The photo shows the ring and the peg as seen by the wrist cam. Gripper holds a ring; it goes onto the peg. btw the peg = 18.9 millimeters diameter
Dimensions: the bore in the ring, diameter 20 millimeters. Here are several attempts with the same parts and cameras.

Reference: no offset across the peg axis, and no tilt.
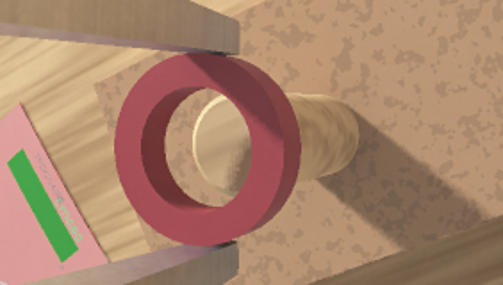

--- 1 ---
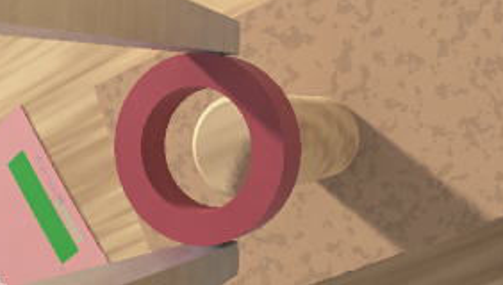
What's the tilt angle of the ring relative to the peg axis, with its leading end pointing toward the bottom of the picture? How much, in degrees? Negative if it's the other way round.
0.4

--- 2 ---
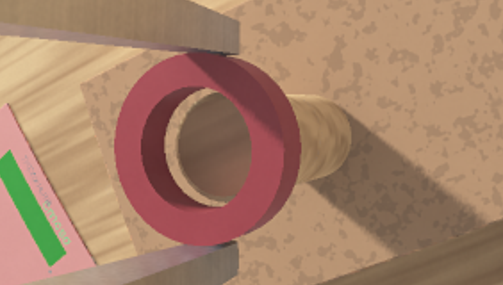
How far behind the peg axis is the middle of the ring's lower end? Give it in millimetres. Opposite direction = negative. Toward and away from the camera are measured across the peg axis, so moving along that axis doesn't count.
-0.1
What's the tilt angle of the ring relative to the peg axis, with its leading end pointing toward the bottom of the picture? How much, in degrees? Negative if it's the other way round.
0.0

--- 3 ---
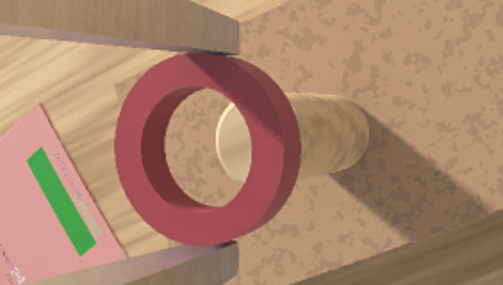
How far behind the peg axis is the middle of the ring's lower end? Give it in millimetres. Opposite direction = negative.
-0.3
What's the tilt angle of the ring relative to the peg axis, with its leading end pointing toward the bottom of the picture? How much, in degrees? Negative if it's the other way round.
0.0

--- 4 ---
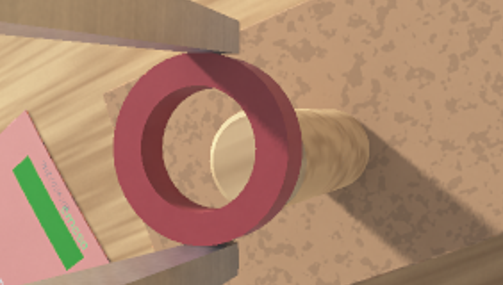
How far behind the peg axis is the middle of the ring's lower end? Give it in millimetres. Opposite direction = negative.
2.2
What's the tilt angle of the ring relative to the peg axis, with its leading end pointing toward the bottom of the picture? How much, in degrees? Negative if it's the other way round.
1.2

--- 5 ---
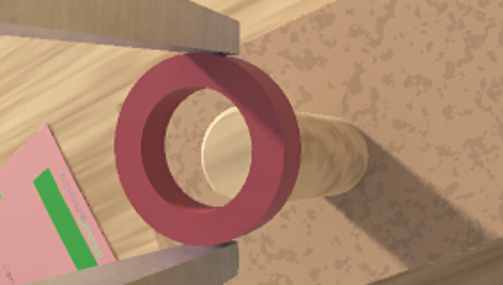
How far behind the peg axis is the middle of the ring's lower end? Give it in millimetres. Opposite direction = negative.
-2.5
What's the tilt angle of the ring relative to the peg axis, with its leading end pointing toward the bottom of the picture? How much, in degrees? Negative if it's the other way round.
-3.6

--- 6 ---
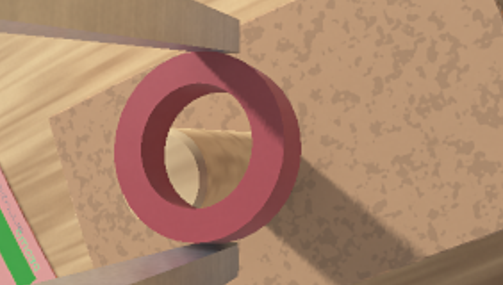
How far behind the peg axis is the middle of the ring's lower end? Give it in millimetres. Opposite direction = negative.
-15.3
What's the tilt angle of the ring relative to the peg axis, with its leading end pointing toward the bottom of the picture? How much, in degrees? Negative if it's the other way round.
6.8

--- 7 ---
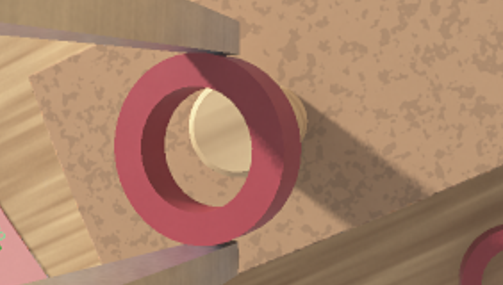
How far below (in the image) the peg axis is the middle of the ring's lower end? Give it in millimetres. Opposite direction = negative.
2.9
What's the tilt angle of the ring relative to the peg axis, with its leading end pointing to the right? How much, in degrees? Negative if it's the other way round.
14.8
